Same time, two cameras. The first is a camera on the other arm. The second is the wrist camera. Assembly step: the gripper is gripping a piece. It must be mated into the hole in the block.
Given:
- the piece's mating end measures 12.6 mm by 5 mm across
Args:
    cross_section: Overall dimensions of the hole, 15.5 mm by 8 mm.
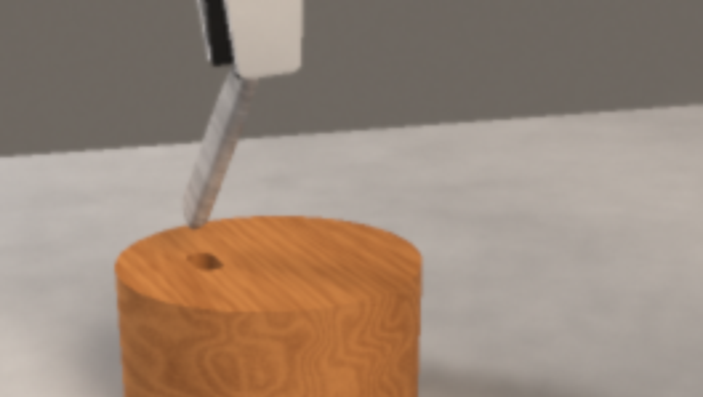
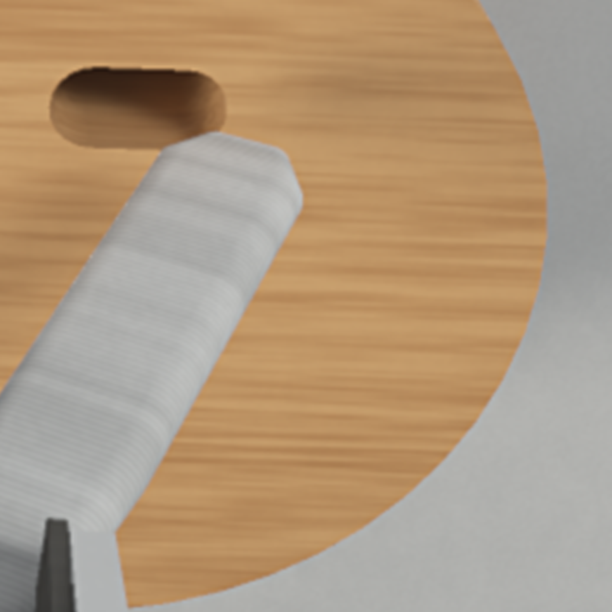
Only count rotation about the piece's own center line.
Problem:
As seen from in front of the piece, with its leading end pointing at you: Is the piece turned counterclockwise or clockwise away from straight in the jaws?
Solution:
clockwise
